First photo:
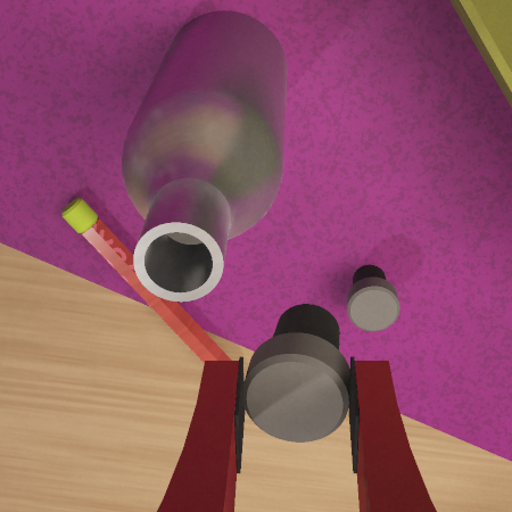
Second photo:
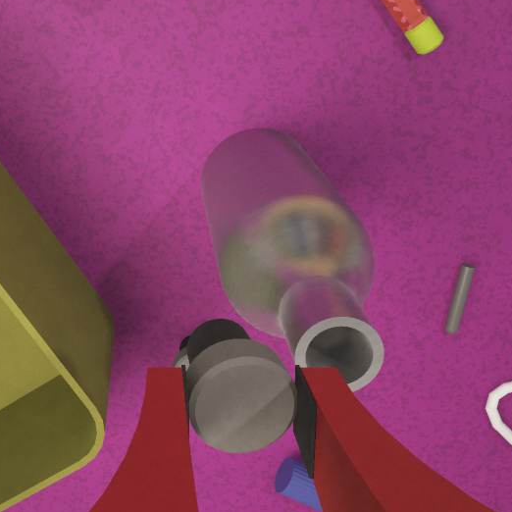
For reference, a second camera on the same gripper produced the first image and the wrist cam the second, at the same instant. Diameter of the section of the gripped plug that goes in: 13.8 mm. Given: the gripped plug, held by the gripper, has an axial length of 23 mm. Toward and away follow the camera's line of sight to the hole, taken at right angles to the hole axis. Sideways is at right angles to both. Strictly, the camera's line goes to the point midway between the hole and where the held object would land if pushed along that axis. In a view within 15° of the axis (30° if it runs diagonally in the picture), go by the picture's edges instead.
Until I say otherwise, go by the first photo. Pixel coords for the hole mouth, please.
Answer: (178,262)

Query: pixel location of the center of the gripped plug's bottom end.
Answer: (308,331)

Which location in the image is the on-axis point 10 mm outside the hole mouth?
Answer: (172,286)

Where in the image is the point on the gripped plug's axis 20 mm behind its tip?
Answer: (296,391)

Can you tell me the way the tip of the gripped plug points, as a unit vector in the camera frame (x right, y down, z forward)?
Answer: [0.12, -0.41, 0.91]

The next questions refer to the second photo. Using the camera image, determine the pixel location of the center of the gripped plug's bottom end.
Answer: (218,347)

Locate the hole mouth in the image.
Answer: (339,356)

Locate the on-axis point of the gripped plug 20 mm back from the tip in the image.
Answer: (240,399)

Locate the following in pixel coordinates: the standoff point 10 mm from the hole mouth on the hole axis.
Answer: (350,379)

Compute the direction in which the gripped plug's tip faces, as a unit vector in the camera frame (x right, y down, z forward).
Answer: [-0.04, -0.33, 0.94]

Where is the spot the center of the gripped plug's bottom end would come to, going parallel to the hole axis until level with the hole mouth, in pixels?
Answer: (213,320)

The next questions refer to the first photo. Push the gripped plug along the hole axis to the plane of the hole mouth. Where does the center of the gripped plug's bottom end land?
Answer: (307,298)

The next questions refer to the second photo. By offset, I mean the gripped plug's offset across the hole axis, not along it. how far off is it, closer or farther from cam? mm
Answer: closer, 16.8 mm

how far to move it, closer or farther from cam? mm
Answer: farther, 16.8 mm

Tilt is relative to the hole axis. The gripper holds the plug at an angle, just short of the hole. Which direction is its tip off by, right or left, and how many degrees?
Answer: Left, 6.4 degrees

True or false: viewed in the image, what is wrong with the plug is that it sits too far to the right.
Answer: False

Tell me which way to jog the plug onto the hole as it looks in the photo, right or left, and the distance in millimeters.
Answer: Right, 22.9 millimeters
